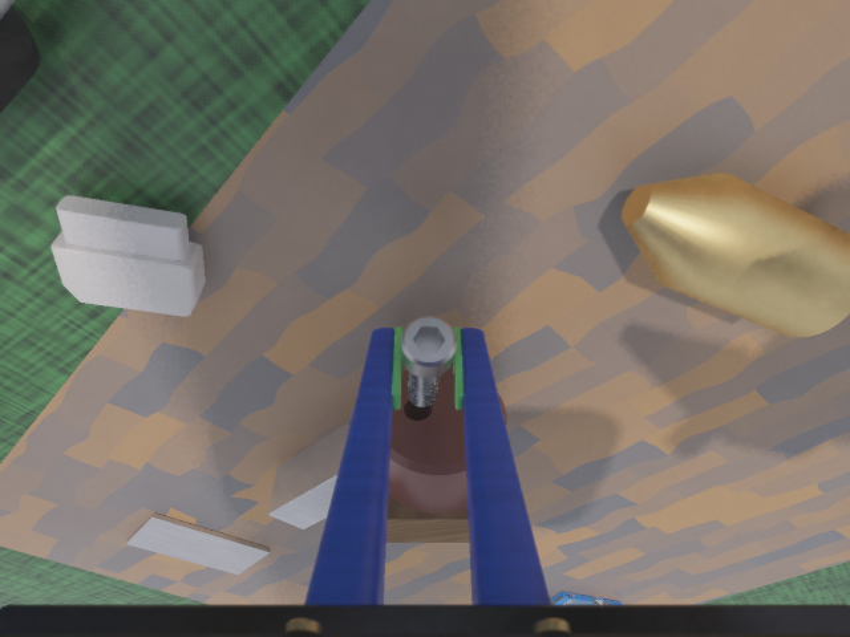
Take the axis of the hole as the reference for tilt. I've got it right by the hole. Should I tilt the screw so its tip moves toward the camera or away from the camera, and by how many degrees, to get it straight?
Tip toward the camera, 20°

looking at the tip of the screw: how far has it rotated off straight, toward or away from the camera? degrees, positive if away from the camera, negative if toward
+20°

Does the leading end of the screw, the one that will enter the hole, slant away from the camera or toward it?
away

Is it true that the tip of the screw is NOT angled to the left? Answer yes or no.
no

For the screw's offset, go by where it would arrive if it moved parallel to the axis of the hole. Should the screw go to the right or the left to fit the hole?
It should go to the left.

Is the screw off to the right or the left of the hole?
It's off to the right.

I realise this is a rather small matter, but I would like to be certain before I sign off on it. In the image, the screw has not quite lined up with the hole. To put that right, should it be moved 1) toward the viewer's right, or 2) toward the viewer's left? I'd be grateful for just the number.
2
